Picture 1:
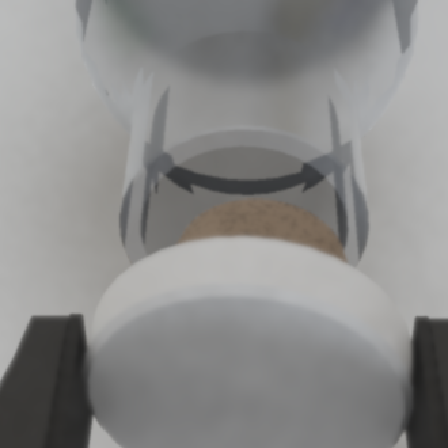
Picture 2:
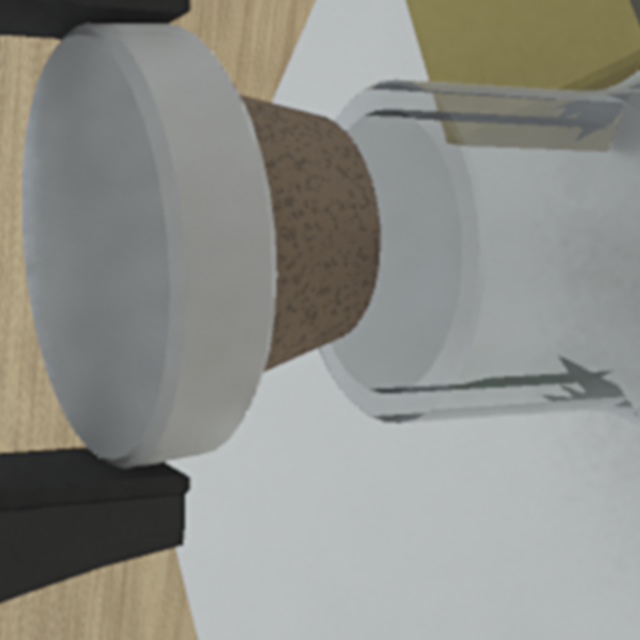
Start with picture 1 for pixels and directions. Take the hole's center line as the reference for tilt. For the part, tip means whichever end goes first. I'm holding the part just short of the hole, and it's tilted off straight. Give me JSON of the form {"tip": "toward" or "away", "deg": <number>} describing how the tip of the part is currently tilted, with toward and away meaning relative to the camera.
{"tip": "toward", "deg": 4.0}
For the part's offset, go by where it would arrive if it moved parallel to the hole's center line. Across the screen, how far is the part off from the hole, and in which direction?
2.4 mm to the right
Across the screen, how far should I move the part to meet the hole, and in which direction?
2.4 mm to the left
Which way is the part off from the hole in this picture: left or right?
right
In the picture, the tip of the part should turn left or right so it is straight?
left
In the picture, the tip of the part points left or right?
right
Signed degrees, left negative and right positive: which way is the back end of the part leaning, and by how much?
-4.6°
